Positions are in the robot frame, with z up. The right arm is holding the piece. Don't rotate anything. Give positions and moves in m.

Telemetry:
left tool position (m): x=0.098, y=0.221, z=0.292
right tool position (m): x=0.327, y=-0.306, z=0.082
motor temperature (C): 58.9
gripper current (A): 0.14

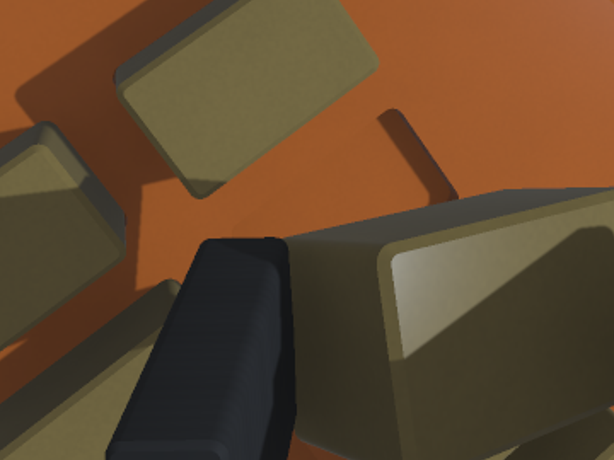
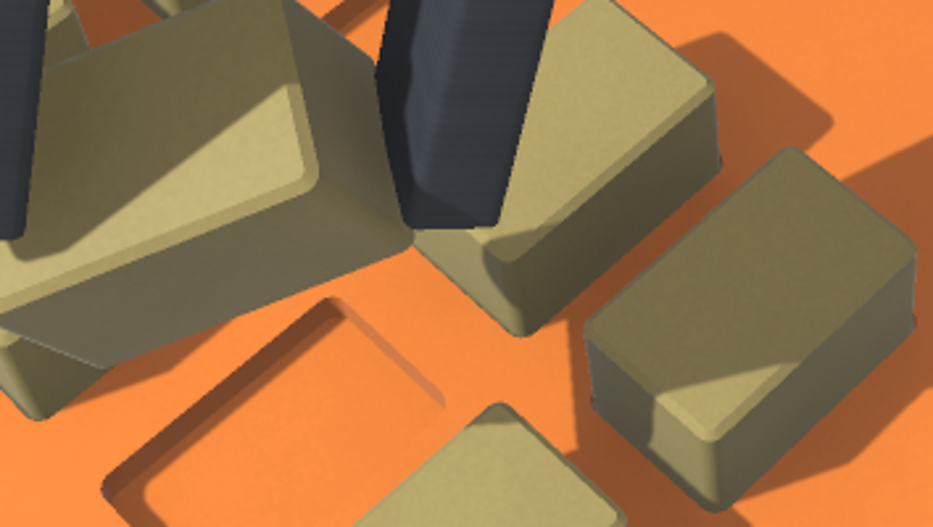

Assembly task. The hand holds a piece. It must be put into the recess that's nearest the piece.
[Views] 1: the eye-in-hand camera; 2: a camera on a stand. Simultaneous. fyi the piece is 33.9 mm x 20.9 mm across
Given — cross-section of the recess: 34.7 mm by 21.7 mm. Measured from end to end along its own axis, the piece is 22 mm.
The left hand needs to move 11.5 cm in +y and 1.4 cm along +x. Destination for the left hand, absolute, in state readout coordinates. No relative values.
x=0.112, y=0.336, z=0.292
